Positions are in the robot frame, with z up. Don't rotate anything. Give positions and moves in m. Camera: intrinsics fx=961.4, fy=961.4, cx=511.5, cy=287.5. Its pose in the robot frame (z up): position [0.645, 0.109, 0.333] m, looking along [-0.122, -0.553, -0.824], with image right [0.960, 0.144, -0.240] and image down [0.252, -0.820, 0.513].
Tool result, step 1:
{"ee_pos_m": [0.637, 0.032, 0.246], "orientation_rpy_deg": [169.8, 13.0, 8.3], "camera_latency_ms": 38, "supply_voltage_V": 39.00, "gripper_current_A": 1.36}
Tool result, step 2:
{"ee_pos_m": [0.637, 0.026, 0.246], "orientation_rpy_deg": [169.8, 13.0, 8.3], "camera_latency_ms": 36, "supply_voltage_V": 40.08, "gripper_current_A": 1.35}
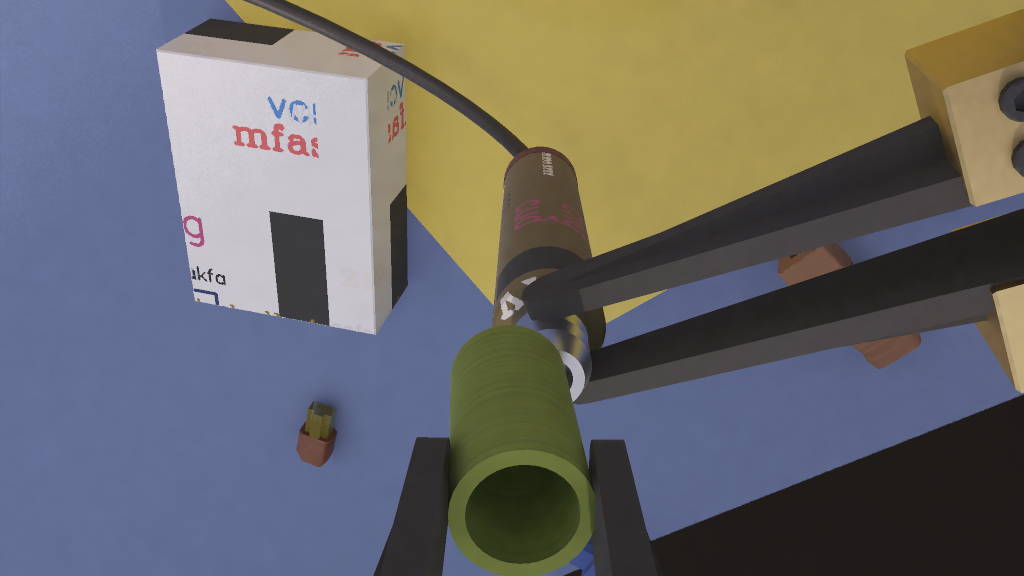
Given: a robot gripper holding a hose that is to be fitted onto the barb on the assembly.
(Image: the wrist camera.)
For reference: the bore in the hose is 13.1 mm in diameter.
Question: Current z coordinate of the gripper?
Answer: 0.246
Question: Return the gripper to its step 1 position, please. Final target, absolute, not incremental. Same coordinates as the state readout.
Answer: [0.637, 0.032, 0.246]
